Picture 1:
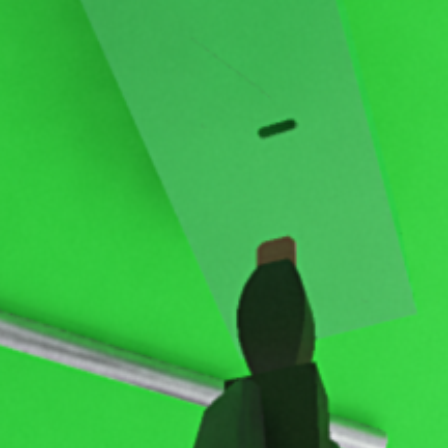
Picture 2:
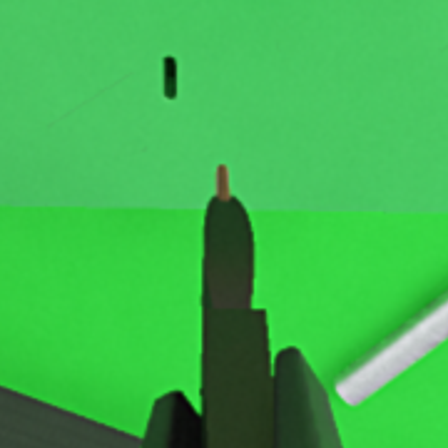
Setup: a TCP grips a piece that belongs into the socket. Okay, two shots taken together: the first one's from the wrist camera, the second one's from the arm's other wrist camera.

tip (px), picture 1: [276, 242]
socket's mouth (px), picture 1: [276, 129]
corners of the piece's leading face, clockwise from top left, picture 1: [259, 242], [290, 235], [292, 241], [261, 248]
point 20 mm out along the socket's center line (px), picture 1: [278, 213]
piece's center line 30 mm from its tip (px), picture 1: [276, 428]
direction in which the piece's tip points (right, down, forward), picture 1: [-0.01, -0.74, 0.67]
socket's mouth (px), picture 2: [169, 78]
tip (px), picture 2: [221, 180]
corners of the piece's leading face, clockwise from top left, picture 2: [216, 164], [226, 164], [225, 196], [215, 196]
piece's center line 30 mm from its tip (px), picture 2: [234, 397]
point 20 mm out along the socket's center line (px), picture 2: [161, 183]
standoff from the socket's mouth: 16.2 mm
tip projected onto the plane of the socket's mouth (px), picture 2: [221, 97]
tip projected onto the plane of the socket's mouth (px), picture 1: [274, 172]
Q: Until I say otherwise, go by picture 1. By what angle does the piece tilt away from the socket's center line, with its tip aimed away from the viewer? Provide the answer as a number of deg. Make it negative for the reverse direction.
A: -3
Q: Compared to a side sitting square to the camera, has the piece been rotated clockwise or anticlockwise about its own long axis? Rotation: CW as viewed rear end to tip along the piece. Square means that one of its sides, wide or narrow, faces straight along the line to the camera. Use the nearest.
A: anticlockwise
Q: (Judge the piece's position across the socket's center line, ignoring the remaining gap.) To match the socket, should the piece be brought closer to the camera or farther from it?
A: Closer
